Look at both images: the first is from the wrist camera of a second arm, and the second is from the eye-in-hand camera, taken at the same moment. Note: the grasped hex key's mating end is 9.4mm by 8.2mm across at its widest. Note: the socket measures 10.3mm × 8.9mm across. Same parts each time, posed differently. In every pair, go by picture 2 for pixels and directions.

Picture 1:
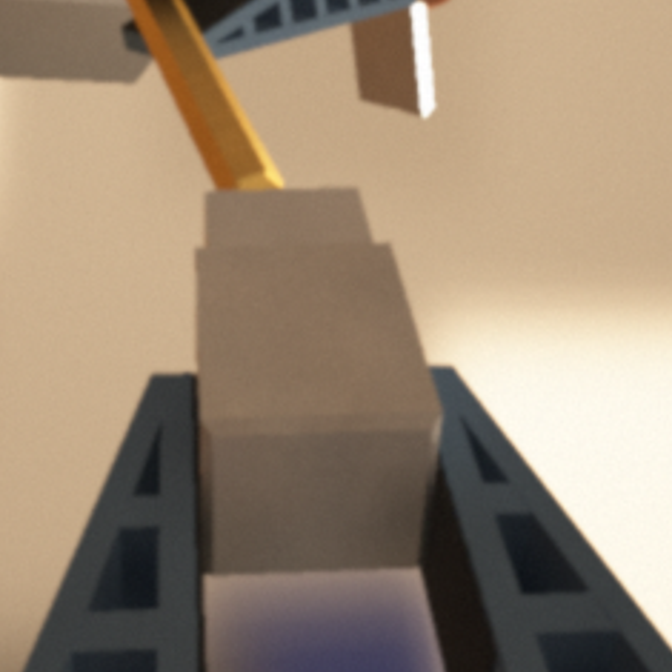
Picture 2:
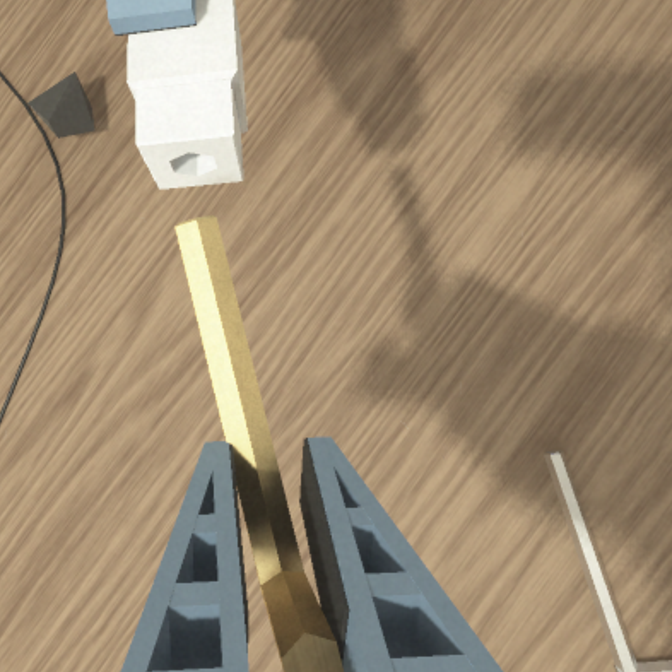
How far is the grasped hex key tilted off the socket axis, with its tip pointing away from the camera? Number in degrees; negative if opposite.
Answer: -16

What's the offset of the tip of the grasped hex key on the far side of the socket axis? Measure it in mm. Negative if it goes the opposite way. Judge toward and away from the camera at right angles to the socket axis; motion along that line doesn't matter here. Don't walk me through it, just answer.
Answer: +2.4

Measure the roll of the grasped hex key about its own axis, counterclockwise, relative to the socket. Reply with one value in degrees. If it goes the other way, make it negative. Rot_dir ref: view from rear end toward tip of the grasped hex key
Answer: -9

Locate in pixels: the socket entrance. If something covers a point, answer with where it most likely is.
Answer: (193, 164)

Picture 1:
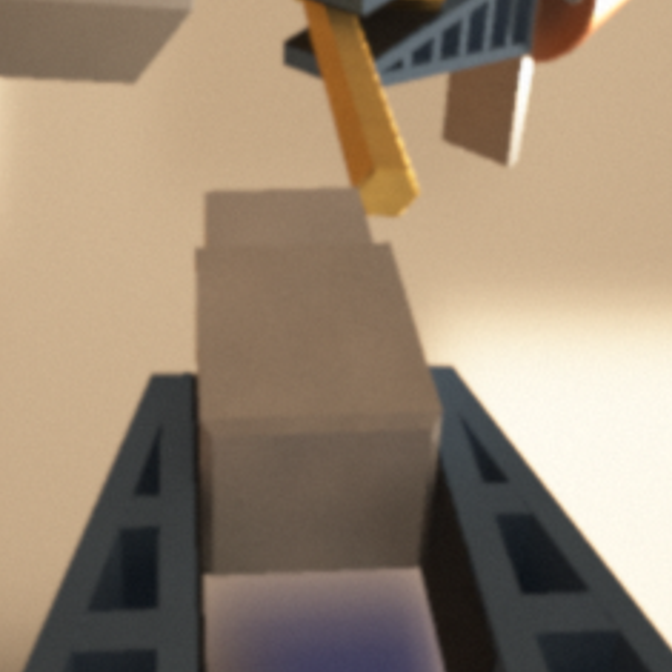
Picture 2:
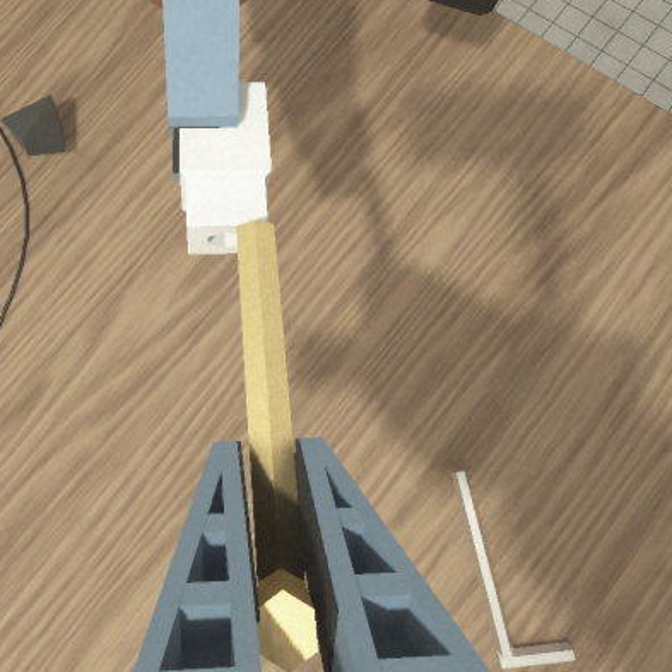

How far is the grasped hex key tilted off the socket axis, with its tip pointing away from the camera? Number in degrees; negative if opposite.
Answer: 0

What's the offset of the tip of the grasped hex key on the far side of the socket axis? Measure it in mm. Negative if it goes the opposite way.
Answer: -14.1

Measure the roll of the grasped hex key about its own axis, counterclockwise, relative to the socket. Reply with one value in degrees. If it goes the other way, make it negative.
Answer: +6

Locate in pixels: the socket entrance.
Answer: (225, 240)
